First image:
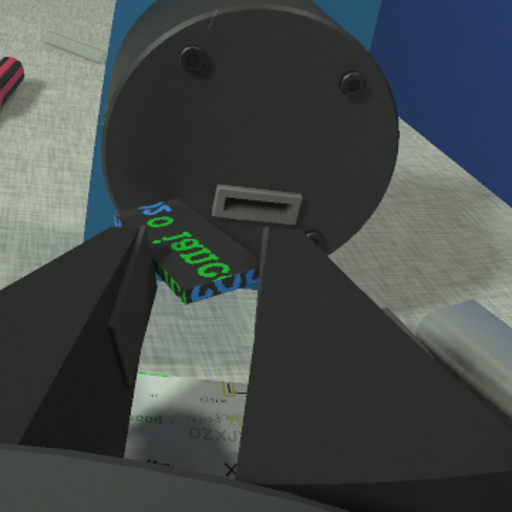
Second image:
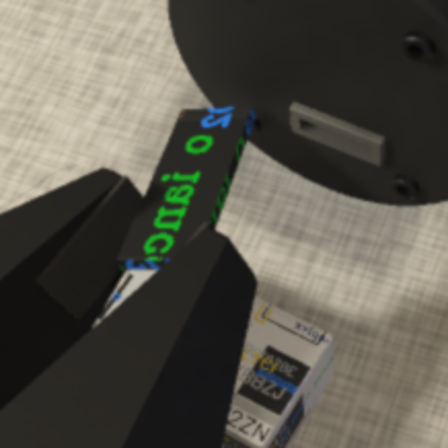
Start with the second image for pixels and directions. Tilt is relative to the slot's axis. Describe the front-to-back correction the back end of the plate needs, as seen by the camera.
Leaning away from the camera

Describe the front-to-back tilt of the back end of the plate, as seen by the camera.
Leaning toward the camera

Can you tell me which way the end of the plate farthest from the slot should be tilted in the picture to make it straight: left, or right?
Left

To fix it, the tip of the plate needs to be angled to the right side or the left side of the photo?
It needs to be angled to the right side.

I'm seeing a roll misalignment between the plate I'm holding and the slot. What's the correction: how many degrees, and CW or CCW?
15° CW

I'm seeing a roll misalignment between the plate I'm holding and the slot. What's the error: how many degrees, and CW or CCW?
15° CCW

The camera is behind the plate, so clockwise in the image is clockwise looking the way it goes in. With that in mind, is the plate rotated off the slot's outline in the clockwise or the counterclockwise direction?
It's rotated off in the counterclockwise direction.

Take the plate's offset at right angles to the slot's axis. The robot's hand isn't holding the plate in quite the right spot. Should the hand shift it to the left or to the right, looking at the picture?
It should shift it to the right.

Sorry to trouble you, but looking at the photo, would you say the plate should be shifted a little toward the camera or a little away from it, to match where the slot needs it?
toward

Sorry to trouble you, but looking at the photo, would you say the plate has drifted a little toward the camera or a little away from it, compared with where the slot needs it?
away
